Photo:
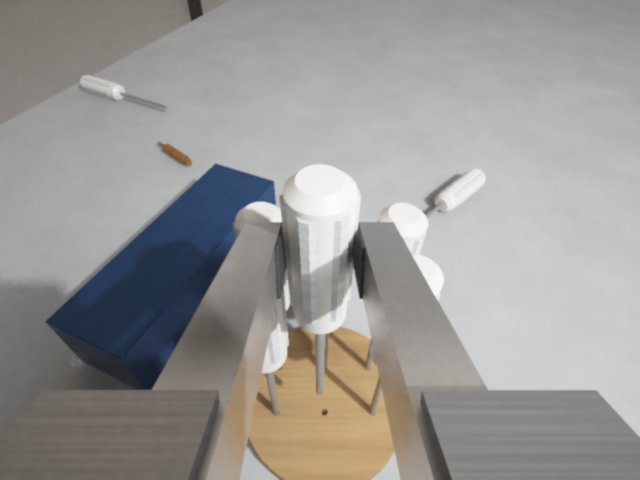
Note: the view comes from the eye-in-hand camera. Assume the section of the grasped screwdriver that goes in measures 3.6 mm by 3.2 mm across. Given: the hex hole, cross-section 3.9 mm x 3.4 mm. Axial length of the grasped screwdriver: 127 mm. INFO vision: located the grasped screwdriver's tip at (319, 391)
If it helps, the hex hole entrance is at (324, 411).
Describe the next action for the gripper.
Shift the grasped screwdriver 3 mm to the right and 3 mm further from the camera. Then guide it straight in.

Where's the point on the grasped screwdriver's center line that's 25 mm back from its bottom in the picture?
(319, 369)

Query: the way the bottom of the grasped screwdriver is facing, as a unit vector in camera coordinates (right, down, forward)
[0.00, 0.67, 0.74]

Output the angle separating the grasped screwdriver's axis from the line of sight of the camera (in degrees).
21 degrees

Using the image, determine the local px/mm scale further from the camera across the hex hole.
1.9

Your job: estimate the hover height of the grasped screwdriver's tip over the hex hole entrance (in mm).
34 mm

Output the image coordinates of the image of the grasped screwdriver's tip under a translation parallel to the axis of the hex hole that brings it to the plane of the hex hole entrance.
(318, 417)
